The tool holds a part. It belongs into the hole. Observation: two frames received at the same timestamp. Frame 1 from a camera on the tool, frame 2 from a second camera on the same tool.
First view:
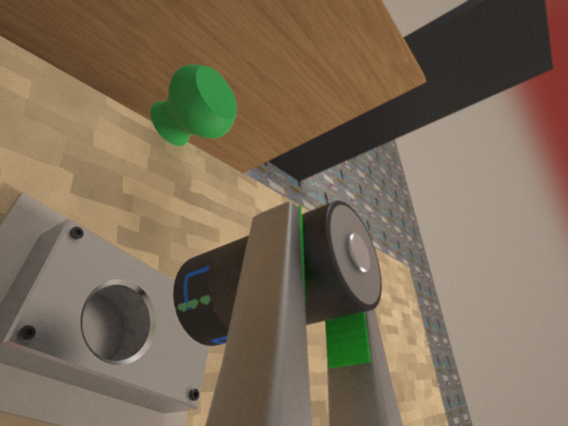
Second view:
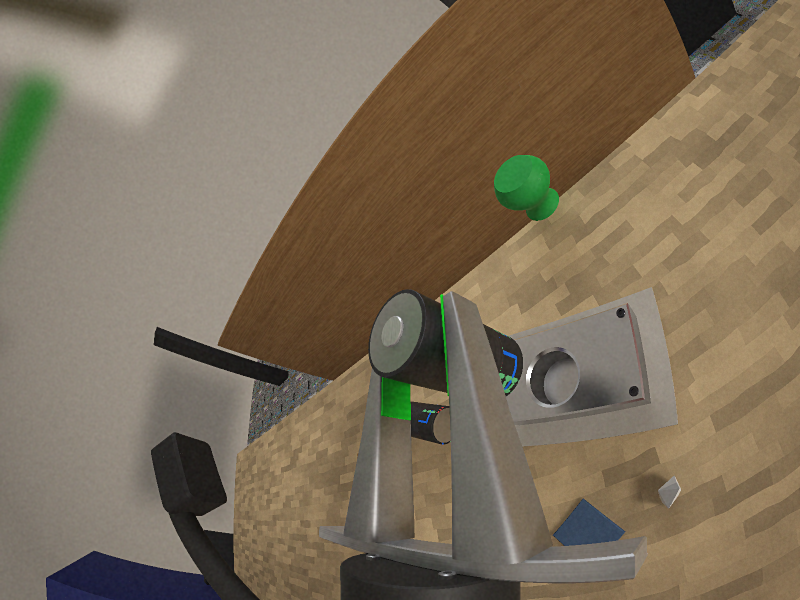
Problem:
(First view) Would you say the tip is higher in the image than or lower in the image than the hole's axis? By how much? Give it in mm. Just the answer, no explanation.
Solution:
Lower, 2.4 mm

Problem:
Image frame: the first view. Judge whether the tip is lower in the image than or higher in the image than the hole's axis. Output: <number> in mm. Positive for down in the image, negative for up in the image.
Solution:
2.4

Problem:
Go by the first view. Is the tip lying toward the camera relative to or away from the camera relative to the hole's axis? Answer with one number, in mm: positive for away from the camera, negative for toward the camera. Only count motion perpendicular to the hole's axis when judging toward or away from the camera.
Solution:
-5.8

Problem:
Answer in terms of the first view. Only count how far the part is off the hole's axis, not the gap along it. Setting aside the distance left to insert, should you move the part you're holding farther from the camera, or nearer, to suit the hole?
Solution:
Farther

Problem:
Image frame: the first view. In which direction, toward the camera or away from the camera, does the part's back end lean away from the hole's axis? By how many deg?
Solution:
Toward, 0.3°
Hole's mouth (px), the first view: (121, 320)
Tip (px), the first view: (208, 299)
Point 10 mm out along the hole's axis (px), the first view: (135, 316)
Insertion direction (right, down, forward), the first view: [-0.81, 0.33, 0.49]
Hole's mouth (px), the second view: (552, 377)
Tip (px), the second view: (494, 367)
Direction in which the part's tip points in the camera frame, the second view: [0.77, 0.34, 0.53]
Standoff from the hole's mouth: 59.9 mm
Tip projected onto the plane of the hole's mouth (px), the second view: (548, 386)
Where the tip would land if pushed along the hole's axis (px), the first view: (111, 329)
